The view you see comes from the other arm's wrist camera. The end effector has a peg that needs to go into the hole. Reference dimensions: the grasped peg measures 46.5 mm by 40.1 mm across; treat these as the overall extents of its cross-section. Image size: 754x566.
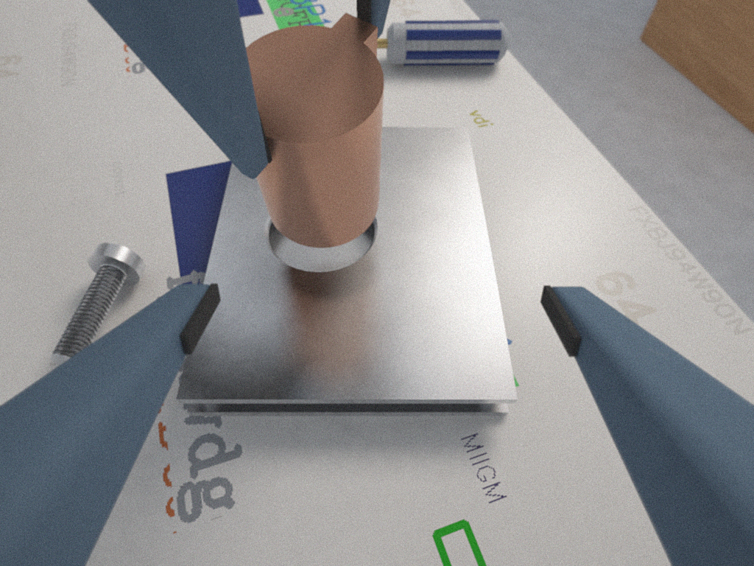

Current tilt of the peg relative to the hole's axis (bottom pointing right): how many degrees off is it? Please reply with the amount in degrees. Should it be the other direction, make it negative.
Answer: 2

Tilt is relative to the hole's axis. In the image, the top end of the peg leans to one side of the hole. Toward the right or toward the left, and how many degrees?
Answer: Toward the left, 2°
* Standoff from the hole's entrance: 21 mm
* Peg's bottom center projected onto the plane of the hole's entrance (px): [326, 236]
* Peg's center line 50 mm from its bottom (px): [307, 91]

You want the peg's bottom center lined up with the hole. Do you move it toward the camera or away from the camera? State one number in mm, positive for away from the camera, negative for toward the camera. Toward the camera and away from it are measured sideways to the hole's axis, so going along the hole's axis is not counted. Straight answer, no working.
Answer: 5

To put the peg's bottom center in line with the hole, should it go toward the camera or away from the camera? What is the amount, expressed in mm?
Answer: Away, 5 mm

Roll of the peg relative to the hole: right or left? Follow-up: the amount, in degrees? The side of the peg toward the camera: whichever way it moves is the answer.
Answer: Left, 32 deg

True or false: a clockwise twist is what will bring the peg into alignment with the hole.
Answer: False
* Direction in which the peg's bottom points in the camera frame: [-0.02, 0.39, 0.92]

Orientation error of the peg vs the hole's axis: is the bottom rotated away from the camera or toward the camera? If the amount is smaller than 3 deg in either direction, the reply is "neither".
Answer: Away

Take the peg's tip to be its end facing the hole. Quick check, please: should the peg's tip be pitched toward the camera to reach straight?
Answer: Yes
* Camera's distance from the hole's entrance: 19.6 cm
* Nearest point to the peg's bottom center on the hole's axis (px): [317, 188]
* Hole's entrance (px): [321, 226]
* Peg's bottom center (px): [323, 198]
